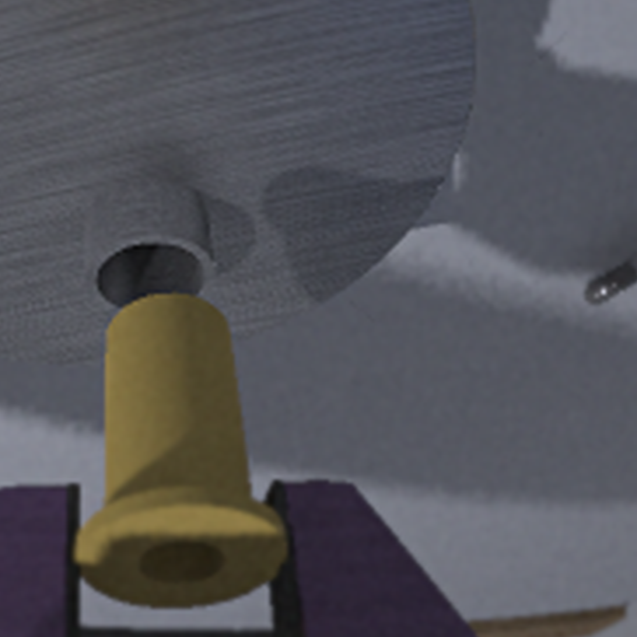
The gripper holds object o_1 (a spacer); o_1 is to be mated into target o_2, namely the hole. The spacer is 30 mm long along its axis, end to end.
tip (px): (168, 339)
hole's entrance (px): (151, 279)
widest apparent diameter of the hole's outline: 109 px
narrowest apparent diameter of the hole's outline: 70 px
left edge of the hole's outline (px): (96, 283)
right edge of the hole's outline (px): (205, 275)
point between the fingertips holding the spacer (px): (173, 494)
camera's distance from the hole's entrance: 12.3 cm
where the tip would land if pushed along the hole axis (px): (157, 204)
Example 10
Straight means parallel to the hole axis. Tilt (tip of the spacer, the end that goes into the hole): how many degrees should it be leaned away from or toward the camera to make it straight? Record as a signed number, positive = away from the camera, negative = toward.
-10°
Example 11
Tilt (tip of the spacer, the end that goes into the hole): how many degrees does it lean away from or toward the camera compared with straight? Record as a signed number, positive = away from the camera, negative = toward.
10°
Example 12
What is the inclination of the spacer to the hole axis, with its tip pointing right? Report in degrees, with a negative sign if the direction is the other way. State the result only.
0
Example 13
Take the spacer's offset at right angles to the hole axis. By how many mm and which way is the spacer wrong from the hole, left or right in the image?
1.7 mm right
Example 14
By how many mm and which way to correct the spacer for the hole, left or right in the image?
1.7 mm left
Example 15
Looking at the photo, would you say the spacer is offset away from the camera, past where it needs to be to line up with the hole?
No
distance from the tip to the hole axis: 1.60 cm
